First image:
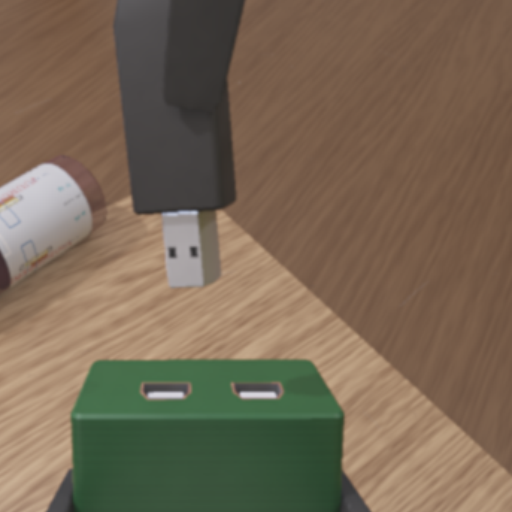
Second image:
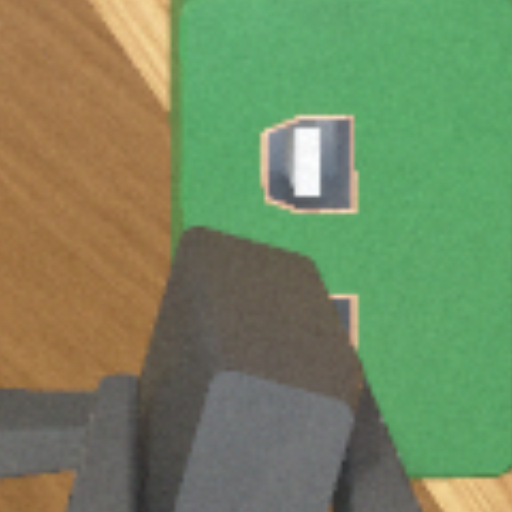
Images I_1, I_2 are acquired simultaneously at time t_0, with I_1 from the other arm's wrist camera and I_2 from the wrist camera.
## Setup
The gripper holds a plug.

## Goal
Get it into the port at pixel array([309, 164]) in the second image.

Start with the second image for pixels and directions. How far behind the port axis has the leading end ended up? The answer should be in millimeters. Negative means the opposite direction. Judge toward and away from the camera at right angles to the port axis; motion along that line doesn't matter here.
+1.7
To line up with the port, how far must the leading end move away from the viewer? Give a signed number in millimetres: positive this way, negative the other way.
-1.7
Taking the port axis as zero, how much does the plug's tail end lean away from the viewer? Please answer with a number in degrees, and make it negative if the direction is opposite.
-5
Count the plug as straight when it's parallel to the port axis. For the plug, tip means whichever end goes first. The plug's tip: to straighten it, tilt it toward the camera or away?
Toward, by 5°.
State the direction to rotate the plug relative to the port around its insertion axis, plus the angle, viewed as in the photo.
counterclockwise, 17°
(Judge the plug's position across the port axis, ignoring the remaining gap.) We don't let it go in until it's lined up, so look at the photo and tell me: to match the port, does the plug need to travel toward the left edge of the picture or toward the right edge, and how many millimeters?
Toward the right edge, 11.1 mm
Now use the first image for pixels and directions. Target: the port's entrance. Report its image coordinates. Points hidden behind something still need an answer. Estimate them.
(165, 390)
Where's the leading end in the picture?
(192, 282)
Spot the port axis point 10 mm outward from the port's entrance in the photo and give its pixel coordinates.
(165, 338)
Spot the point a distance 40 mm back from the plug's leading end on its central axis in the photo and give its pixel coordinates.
(169, 23)
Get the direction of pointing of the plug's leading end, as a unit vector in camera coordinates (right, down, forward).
[0.09, 0.97, 0.21]
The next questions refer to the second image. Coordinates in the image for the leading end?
(217, 296)
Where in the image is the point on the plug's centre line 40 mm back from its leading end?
(251, 451)
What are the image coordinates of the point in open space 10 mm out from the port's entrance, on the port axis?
(322, 194)
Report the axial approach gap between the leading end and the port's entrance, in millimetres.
22.2 mm
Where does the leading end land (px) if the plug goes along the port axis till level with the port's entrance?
(201, 218)
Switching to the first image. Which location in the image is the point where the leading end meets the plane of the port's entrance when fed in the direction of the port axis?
(192, 411)
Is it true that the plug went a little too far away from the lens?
No
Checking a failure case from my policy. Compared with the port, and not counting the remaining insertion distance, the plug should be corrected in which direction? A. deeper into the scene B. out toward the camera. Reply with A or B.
A
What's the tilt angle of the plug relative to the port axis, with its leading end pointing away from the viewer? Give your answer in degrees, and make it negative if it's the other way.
+1
